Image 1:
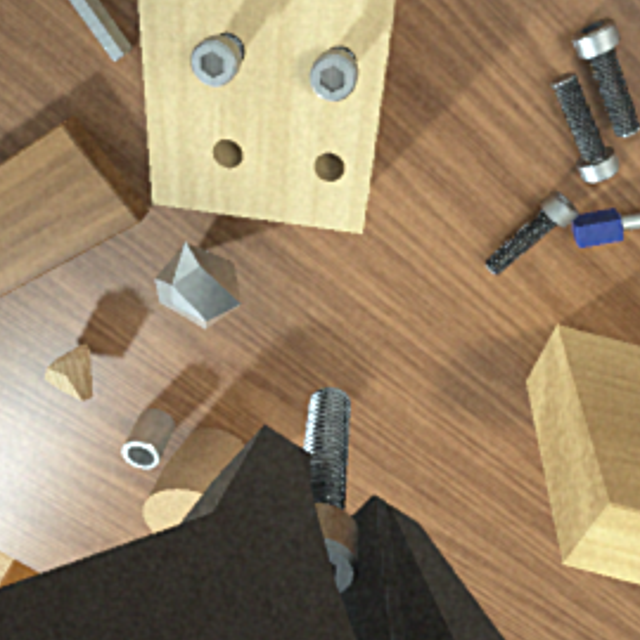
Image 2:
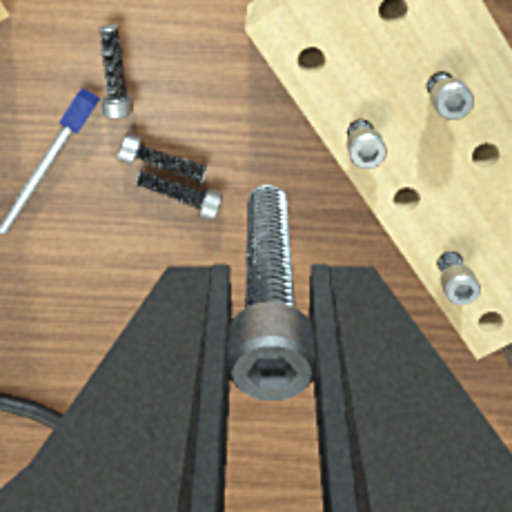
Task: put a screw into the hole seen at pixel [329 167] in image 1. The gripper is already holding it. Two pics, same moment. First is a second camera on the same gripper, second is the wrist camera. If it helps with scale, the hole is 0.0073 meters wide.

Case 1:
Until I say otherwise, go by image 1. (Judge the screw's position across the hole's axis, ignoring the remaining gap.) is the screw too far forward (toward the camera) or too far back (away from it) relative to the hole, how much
too far back, 6 mm
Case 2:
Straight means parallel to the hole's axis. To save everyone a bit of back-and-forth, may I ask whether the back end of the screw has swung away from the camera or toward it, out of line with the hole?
Toward
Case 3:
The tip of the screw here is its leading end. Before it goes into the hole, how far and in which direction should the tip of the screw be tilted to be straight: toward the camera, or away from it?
6° toward the camera
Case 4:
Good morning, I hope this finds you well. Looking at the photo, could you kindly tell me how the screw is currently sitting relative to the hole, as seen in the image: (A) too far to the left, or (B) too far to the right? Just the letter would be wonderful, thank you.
B
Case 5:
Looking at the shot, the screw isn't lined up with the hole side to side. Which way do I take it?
Left
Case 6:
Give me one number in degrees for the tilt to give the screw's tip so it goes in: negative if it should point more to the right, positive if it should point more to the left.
-2°
